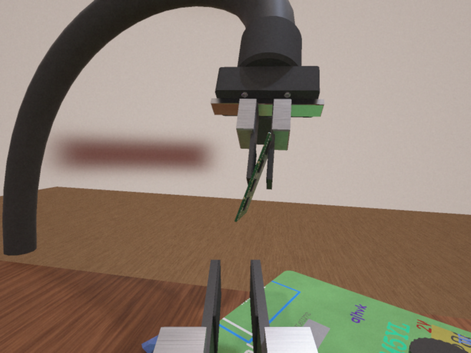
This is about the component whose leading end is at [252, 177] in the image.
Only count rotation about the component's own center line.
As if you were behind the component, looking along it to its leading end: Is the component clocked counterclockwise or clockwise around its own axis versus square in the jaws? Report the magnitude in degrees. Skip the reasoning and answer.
counterclockwise, 18 degrees
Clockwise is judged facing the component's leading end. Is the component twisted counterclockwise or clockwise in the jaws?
clockwise
